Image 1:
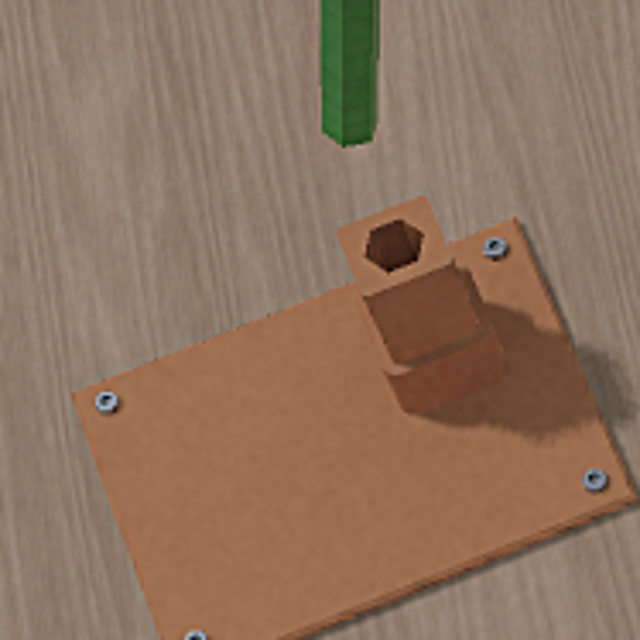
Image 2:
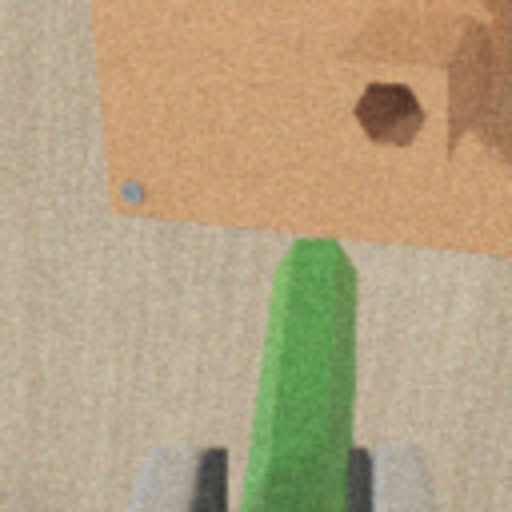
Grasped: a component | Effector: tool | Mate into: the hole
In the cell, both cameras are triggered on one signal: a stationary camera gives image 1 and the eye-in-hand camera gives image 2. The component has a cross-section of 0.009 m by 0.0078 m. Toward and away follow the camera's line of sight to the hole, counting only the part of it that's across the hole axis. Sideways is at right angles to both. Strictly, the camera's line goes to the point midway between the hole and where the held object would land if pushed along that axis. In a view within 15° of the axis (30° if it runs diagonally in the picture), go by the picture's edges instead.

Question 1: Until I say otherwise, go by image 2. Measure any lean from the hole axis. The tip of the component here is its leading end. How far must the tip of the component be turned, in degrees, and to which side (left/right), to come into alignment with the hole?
13 degrees, right
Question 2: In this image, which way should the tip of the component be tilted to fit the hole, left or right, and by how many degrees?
Right, 13 degrees
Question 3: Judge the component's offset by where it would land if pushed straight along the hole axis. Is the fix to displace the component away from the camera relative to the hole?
No
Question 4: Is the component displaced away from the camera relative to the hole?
Yes
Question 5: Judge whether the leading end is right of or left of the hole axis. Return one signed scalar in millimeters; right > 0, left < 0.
2
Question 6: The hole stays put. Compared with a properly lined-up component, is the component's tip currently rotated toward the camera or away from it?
The tip is rotated 9° away from the camera.
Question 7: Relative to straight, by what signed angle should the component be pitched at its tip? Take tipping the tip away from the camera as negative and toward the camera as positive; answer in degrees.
+9°
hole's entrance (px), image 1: [394, 245]
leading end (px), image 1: [350, 127]
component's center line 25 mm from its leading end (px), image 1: [349, 15]
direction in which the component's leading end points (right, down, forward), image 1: [-0.17, 0.51, 0.84]
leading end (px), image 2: [316, 269]
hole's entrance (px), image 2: [389, 114]
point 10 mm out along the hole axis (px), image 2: [370, 145]
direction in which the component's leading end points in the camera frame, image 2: [-0.01, -0.29, 0.96]
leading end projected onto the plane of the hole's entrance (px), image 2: [397, 132]
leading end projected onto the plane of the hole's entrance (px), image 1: [405, 255]
